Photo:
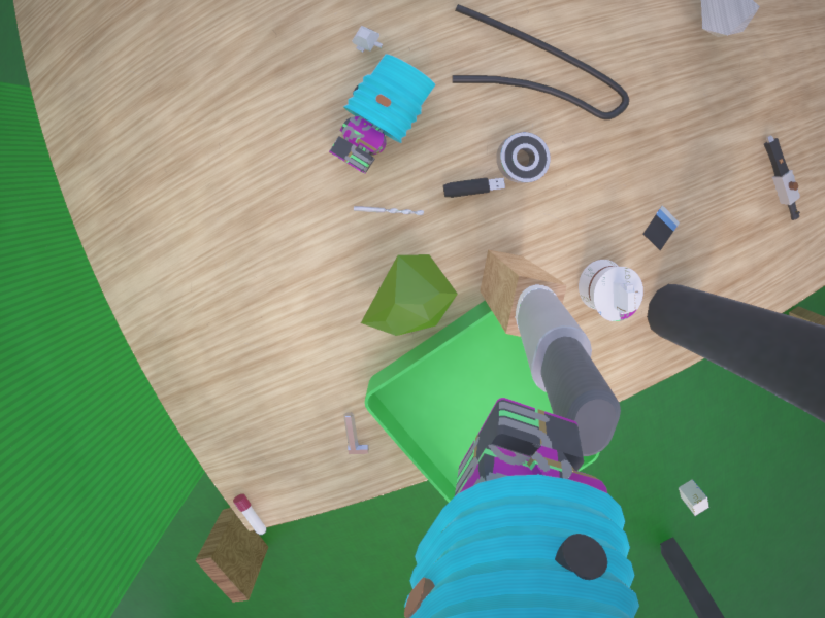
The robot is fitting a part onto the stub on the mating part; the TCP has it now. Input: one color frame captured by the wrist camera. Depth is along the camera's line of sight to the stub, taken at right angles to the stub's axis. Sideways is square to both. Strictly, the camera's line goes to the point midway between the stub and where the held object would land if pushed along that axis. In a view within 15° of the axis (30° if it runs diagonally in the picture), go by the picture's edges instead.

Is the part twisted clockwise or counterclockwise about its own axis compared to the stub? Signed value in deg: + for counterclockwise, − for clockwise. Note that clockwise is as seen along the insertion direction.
-10
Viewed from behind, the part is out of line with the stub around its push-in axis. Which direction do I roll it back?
Counterclockwise
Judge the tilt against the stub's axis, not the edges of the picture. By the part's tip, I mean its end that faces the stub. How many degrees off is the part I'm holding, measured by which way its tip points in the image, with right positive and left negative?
6°
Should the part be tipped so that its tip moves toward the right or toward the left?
Its tip should move toward the left.
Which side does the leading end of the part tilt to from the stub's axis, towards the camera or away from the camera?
towards
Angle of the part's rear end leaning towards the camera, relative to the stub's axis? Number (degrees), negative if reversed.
-11
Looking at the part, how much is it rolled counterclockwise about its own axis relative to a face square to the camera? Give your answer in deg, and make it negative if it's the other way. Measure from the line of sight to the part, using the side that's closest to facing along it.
-26
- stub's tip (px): [592, 427]
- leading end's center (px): [516, 447]
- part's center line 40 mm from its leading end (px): [514, 576]
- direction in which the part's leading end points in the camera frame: [0.18, -0.44, 0.88]
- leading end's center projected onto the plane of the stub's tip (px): [515, 438]
